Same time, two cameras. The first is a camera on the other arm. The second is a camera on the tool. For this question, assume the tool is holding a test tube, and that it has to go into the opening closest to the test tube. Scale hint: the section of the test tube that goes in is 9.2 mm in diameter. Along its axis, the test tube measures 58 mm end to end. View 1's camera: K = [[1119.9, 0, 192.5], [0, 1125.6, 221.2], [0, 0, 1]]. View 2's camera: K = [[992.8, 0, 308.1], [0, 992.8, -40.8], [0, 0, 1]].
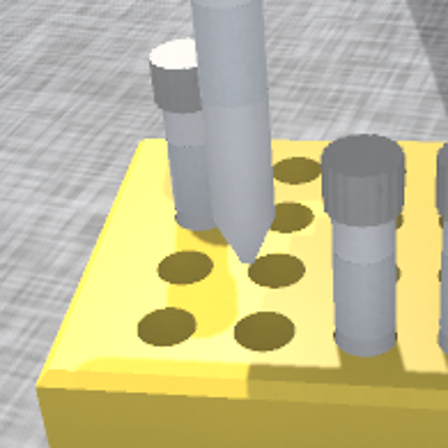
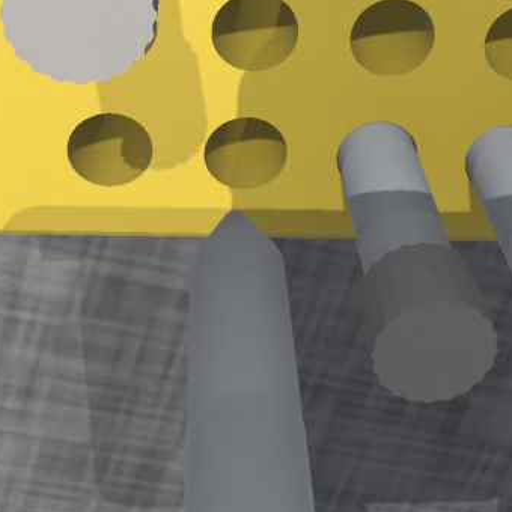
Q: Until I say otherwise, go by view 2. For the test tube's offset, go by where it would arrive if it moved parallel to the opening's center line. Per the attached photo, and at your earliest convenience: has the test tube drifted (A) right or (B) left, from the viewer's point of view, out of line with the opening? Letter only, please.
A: B
